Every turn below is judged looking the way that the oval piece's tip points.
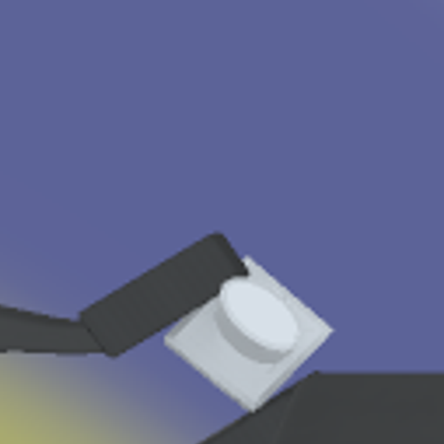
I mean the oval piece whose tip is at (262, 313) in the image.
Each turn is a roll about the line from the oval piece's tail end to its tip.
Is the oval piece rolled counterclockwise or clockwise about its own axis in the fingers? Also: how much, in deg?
14° clockwise
